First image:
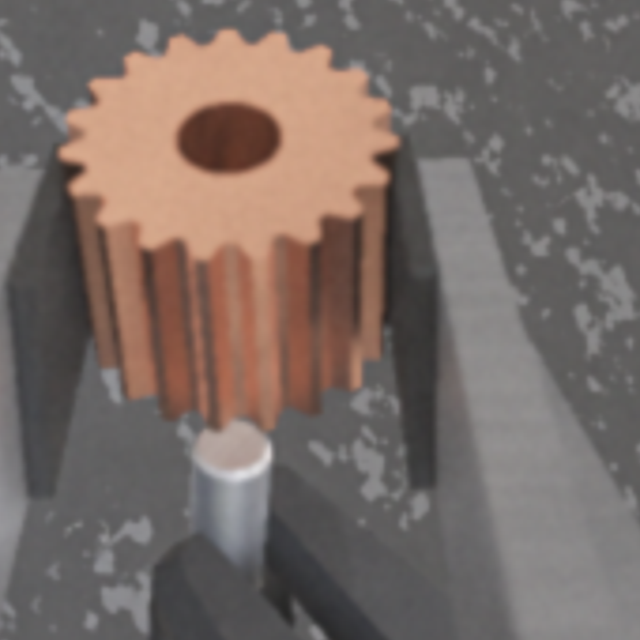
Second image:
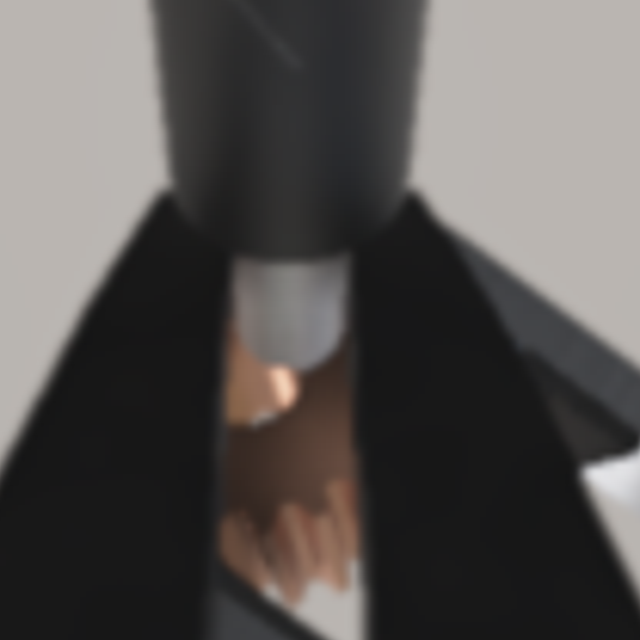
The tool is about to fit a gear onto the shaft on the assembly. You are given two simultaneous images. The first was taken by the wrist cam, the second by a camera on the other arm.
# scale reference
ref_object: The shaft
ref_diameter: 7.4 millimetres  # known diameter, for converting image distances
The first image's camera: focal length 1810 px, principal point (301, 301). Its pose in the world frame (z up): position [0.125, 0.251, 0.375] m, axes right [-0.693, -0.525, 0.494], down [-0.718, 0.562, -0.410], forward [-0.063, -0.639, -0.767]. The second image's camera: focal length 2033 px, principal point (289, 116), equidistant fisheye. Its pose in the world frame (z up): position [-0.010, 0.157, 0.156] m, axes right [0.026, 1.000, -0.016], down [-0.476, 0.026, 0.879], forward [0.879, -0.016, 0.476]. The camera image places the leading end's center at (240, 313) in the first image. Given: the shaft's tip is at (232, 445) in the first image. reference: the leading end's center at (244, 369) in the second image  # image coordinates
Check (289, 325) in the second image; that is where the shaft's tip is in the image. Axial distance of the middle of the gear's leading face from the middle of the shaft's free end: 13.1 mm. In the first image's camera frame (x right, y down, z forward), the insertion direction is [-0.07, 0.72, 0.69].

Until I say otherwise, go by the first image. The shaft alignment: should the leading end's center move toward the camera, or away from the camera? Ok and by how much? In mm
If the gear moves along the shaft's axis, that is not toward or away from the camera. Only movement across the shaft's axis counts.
toward, 4 mm
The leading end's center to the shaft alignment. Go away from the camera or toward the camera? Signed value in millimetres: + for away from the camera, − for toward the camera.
-4
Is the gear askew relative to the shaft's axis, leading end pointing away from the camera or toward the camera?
away
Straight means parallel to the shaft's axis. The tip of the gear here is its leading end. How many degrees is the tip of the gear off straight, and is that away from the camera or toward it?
4°, away from the camera
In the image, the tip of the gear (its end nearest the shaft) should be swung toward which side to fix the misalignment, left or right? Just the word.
left
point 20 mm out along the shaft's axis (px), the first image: (241, 288)
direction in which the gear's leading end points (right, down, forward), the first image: [0.02, 0.67, 0.74]
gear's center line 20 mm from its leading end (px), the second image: (274, 455)
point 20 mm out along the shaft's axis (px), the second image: (289, 429)
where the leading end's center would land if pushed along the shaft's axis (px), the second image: (240, 297)
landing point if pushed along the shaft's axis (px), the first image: (234, 412)
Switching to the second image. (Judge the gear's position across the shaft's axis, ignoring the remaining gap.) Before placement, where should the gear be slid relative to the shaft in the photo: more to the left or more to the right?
It should be slid more to the right.
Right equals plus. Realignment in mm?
3 mm
